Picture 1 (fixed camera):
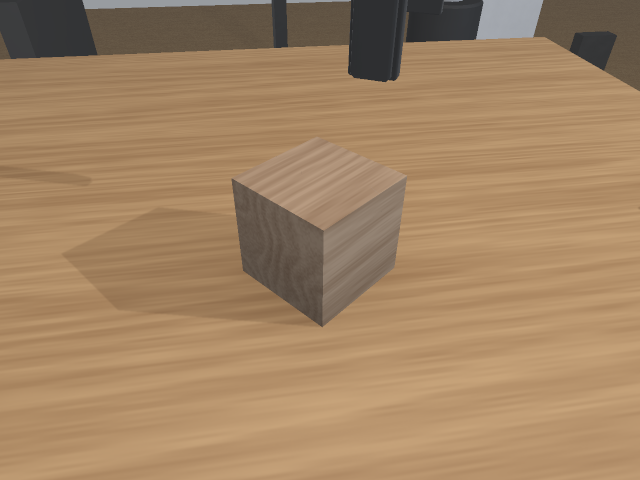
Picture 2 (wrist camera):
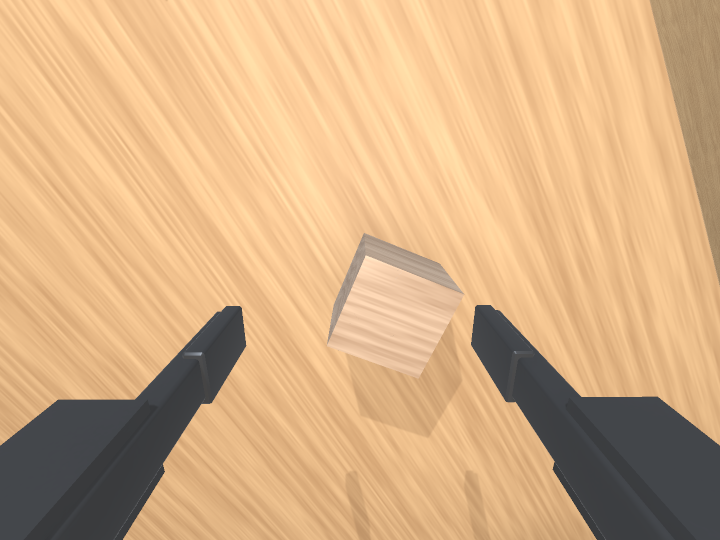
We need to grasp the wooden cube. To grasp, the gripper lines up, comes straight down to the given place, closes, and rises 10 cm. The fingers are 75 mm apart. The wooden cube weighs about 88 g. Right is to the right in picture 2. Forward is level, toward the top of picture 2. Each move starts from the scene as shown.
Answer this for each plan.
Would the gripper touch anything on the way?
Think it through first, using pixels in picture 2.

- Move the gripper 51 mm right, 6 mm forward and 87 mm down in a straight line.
Path of the gripper's tip: (358, 326) to (447, 245)
Height above the table: 107 mm to 20 mm
After 71 mm, a finger hits the wooden cube at (355, 279).
Answer: Yes

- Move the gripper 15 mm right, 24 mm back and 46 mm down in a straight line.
Path of the gripper's tip: (358, 326) to (390, 326)
Height above the table: 107 mm to 61 mm
Nothing is in the way.
Answer: No

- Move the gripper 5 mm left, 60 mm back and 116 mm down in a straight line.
Path of the gripper's tip: (358, 326) to (351, 325)
Height above the table: 107 mm to -9 mm
After 61 mm, a finger hits the wooden cube at (427, 337).
Answer: Yes

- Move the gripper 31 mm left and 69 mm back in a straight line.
Path of the gripper's tip: (358, 326) to (280, 484)
Height above the table: 107 mm to 107 mm
Nothing is in the way.
Answer: No

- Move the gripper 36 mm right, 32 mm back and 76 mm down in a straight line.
Path of the gripper's tip: (358, 326) to (421, 314)
Height above the table: 107 mm to 31 mm
After 65 mm, a finger hits the wooden cube at (333, 330).
Answer: Yes
